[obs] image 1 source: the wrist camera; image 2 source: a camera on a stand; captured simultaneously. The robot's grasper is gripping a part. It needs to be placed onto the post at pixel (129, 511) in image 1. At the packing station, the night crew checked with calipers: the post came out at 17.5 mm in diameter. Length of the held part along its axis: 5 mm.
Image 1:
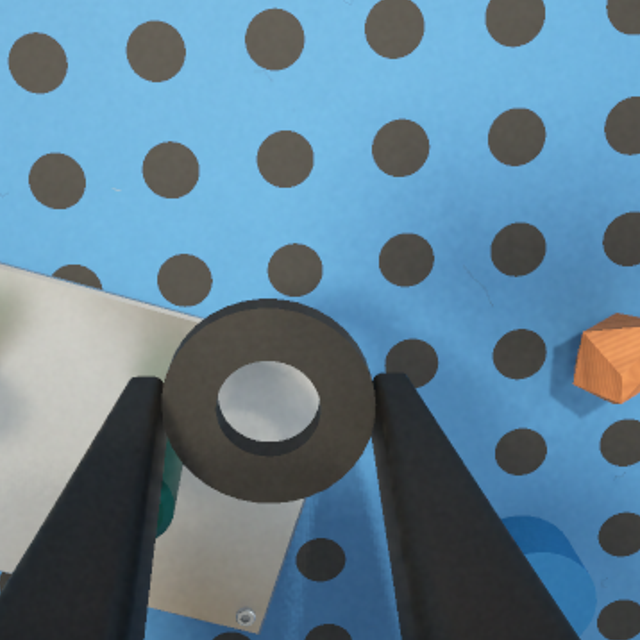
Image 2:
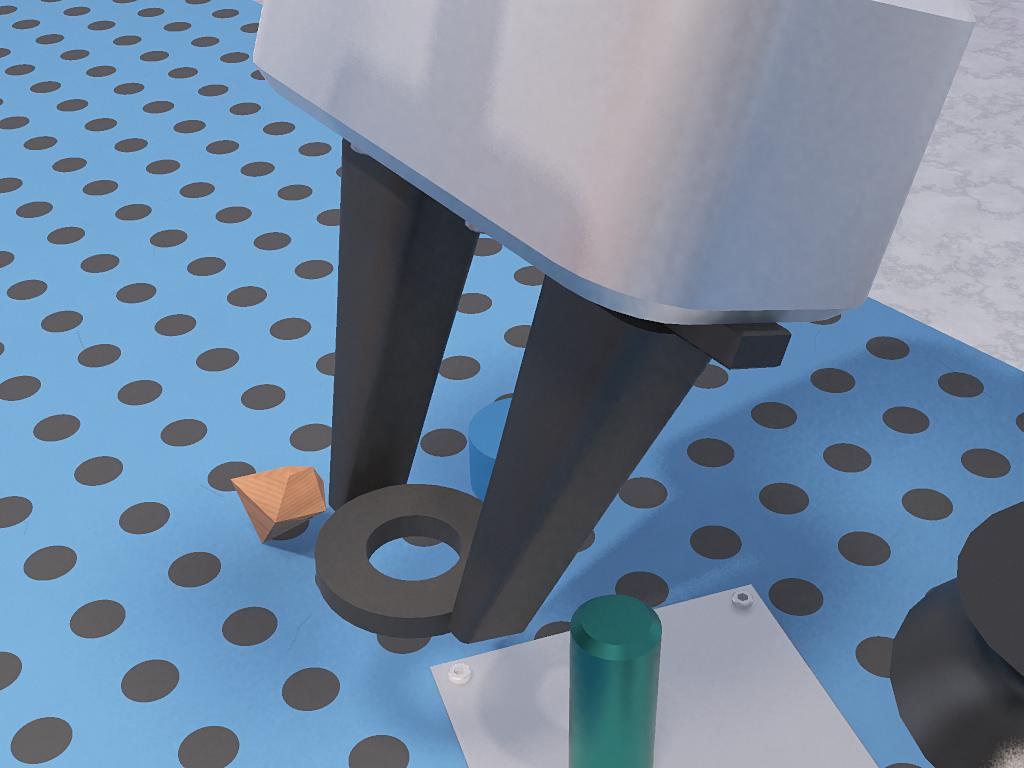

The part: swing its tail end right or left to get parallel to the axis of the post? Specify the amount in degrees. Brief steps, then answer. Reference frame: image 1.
Leading end at [268, 396]
10 mm back along its center line: [267, 421]
If it were straight, that would be at [269, 419]
The difference has a component of 1.5 px left
At about 5.93 px/mm, that's 1.5 / 5.93 = 0.3 mm
Its tail end leans asin(0.3 / 10) = 2° that way, so its leading end points right
Final answer: right, 2°

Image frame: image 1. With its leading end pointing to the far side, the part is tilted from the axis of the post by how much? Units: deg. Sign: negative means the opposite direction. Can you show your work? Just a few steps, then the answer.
If it were straight, the part would be seen about 23° from end-on
It's seen about 25° from end-on
Its tail end leans 25 - 23 = 2° to the far side, so its leading end points to the near side
Final answer: -2

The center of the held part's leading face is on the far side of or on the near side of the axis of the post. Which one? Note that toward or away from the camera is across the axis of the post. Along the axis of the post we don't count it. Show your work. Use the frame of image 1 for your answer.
Image 1: leading end at [268, 396], post at [129, 511]
Image 2: leading end at [414, 568], post at [616, 619]
Let g be the gap along the axis, d the offset away from image 1's camera, and s the offset to the right in image 1
s ≈ 22.4 mm
In image 1 it looks -25.2 mm out along the axis: 0.52 g + 0.85 d - 0.1 s = -25.2
In image 2 it looks -38.6 mm across the axis (right is positive): 0.86 d - 0.51 s = -38.6
Solving: g = 7.5 mm, d = -31.6 mm
Final answer: near side

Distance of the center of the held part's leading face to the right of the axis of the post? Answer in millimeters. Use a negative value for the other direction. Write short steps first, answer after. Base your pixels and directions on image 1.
Leading end at [268, 396], post at [129, 511]
Gap along the axis ≈ 7.5 mm
Pushed straight on, it lands at [268, 380]
Its miss has a component of 117.3 px right
Scale that way ≈ 5.23 px/mm
Offset = 117.3 / 5.23 = 22.4 mm
Final answer: 22.4
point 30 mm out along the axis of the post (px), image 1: [102, 606]
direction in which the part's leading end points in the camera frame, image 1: [0.03, -0.31, 0.95]
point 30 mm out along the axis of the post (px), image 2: [620, 496]
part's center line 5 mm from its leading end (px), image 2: [414, 548]
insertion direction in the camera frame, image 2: [0.01, 0.82, 0.58]
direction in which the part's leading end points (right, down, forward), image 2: [-0.03, 0.81, 0.58]
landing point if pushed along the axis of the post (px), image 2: [416, 596]

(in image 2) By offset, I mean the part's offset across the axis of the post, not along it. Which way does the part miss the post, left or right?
left

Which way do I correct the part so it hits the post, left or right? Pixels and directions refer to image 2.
right

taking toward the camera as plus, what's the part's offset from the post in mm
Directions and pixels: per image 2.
-7.2 mm
